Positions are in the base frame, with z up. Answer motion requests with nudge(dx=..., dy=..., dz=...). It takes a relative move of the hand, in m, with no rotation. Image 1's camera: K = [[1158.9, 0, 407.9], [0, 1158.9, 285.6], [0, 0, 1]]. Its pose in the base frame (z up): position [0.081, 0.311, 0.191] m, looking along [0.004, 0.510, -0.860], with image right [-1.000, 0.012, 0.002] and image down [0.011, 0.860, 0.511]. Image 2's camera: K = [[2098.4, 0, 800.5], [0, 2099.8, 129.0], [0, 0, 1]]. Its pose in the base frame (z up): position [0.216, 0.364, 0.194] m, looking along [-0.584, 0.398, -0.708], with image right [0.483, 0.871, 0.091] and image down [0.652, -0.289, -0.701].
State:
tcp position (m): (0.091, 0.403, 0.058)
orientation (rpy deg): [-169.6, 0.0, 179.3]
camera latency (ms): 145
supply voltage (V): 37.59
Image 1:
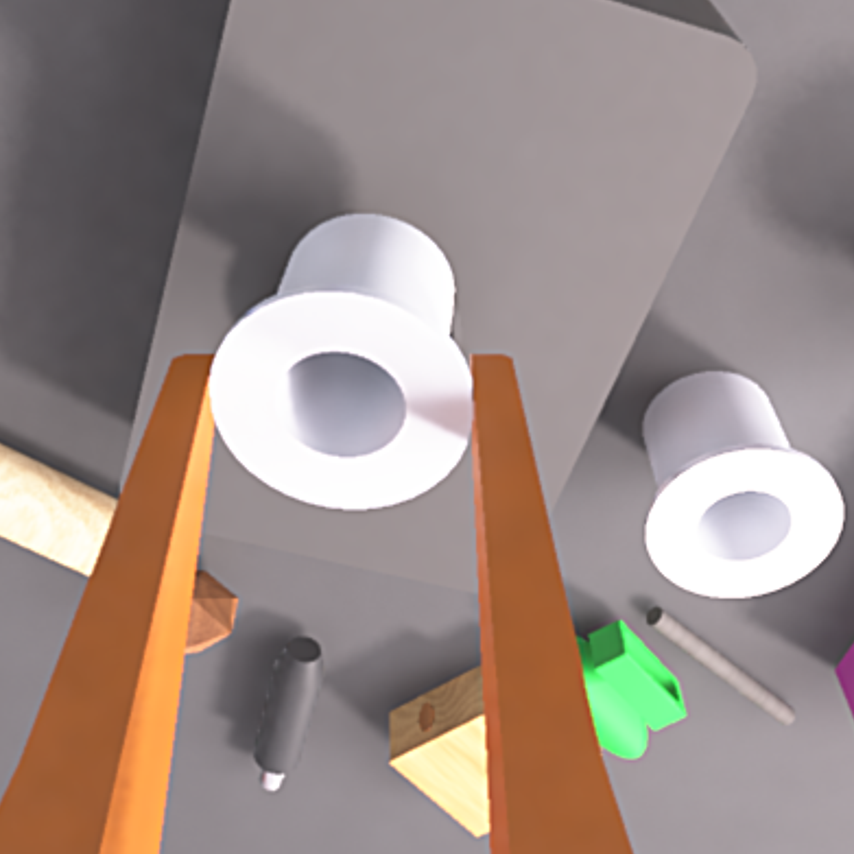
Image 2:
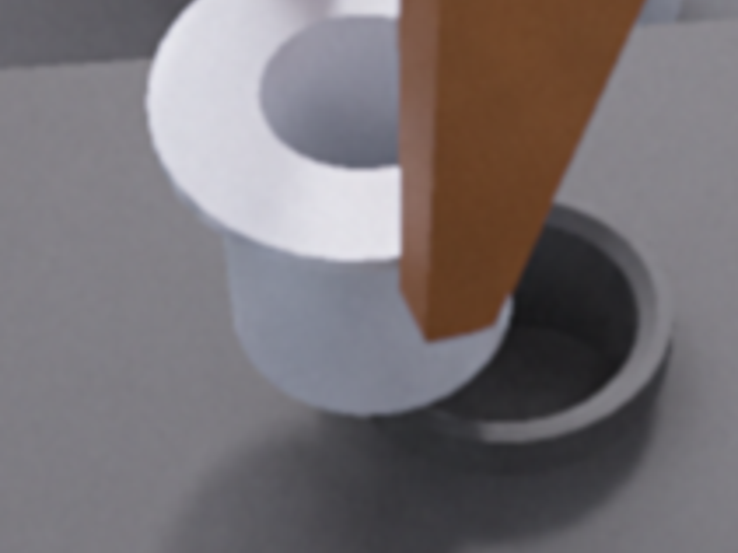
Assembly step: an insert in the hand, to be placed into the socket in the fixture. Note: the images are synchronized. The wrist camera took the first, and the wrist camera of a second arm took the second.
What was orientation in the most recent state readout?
[-169.6, 0.0, 179.3]
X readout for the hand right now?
0.091 m
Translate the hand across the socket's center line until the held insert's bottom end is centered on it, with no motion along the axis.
nudge(dx=0.002, dy=0.013, dz=0.000)
